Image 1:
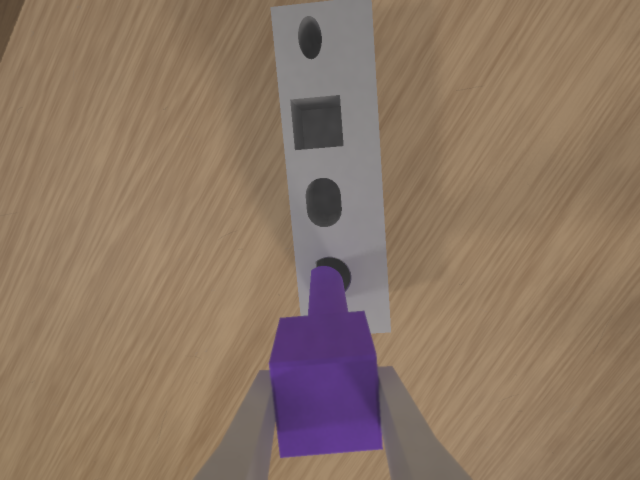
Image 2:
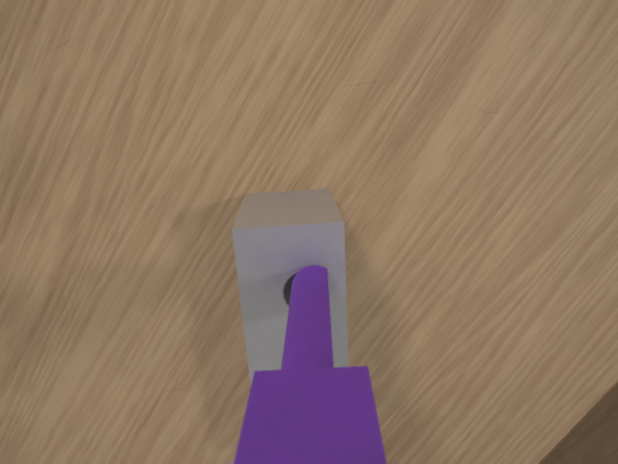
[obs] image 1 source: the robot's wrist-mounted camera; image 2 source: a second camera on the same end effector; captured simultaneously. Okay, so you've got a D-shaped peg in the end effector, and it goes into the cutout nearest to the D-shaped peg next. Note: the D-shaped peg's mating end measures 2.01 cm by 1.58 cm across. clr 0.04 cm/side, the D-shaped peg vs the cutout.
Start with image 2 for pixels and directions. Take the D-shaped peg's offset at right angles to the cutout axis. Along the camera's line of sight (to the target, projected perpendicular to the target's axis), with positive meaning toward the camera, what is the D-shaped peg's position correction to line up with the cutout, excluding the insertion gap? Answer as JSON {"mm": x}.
{"mm": -3.2}

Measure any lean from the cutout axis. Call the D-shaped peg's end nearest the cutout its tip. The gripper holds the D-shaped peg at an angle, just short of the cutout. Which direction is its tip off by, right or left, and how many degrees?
Right, 4 degrees

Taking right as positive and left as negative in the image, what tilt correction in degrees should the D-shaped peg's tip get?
-4°

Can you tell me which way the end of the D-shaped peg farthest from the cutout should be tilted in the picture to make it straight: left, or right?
Right

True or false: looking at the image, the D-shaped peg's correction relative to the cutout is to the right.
False
